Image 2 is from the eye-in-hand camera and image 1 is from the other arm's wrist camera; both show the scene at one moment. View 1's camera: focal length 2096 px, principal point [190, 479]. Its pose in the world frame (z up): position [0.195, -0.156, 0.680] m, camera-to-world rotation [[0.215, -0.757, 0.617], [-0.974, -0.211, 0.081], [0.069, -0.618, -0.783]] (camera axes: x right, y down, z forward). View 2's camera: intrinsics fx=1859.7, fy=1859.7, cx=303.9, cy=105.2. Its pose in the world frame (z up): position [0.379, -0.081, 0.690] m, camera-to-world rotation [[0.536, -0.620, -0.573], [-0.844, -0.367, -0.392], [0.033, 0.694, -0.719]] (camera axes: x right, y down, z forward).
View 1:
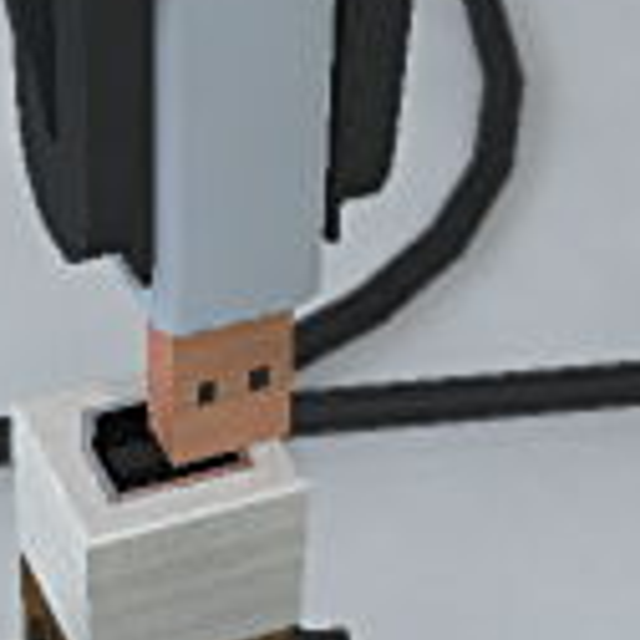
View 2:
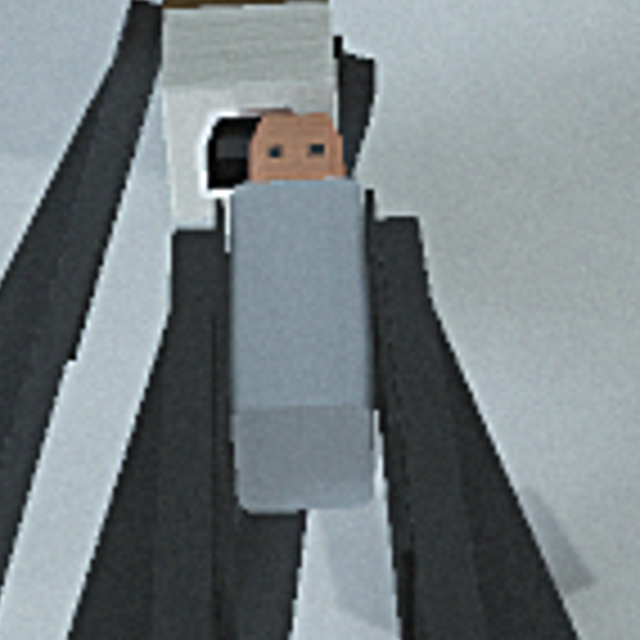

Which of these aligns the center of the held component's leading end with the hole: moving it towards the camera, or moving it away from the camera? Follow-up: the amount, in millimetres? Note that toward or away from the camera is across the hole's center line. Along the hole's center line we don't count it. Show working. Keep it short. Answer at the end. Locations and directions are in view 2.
View 2: tip at [296, 147], hole at [253, 152]
View 1: tip at [210, 419], hole at [157, 440]
Let g be the gap along the axis, d the offset away from view 2's camera, and s the offset to the right in view 2
s ≈ 3.9 mm
In view 2 it looks -0.4 mm out along the axis: 0.59 g + 0.81 d - 0.02 s = -0.4
In view 1 it looks 1.4 mm out along the axis: 0.75 g - 0.62 d + 0.24 s = 1.4
Solving: g = 0.2 mm, d = -0.5 mm
Answer: Away, 0.5 mm
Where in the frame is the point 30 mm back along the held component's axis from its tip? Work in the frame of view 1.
[210, 12]
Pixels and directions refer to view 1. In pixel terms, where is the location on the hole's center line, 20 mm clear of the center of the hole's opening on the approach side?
[159, 183]
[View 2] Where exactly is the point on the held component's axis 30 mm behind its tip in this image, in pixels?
[302, 380]
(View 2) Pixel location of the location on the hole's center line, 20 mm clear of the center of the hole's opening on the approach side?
[256, 300]
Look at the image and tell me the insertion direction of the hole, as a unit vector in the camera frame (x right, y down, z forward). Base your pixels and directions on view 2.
[-0.04, -0.57, 0.82]
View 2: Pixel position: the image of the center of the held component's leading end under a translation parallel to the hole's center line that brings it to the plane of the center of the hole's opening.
[296, 145]
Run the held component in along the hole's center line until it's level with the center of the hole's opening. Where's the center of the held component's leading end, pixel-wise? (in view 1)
[210, 421]
